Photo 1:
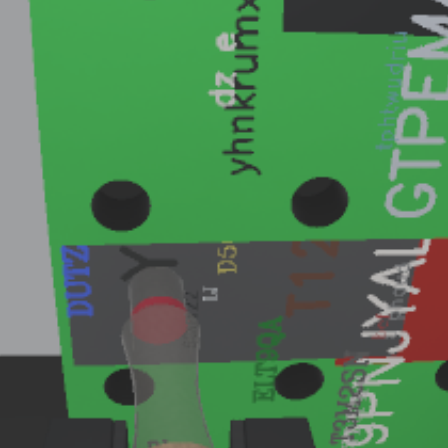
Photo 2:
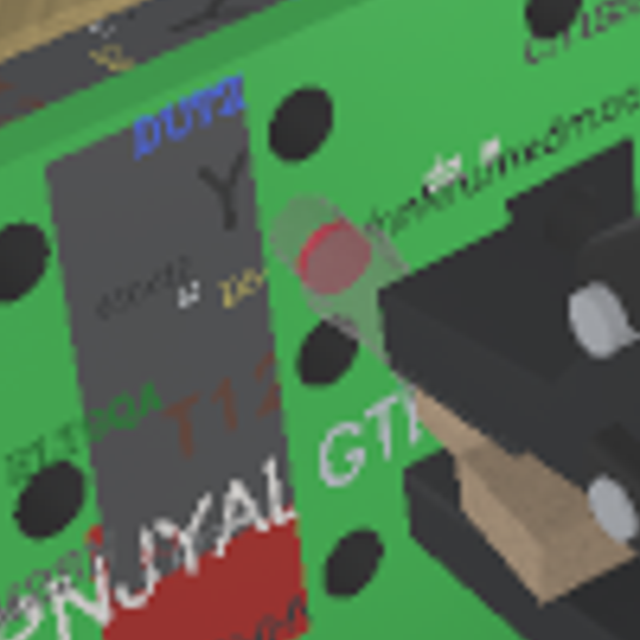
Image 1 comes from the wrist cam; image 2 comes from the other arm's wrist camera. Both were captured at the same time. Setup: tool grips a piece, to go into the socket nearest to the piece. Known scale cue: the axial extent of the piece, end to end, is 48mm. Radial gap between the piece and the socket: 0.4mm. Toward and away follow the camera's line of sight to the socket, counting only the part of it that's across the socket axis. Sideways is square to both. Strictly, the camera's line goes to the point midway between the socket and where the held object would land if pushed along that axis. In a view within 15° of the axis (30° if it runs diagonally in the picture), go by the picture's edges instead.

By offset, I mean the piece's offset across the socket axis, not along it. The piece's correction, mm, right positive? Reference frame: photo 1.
-4.2 mm
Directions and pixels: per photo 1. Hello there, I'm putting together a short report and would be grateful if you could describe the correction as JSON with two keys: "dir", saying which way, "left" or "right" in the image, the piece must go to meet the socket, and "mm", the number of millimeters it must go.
{"dir": "left", "mm": 4.2}
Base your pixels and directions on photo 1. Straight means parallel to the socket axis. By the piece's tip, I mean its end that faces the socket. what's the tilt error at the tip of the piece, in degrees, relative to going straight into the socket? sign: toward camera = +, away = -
+6°
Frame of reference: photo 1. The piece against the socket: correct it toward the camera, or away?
toward the camera
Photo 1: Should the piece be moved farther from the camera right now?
No
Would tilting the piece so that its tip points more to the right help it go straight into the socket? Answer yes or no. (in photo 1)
yes
